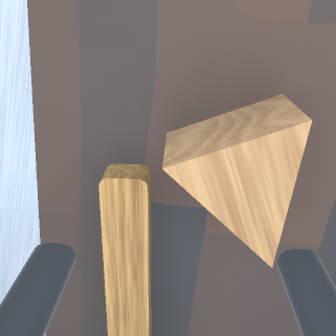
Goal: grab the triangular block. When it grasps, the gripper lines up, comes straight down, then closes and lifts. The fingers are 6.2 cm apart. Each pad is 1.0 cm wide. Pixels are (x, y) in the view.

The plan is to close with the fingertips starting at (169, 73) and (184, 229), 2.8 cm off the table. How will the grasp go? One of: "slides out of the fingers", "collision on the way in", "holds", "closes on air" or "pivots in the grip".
slides out of the fingers
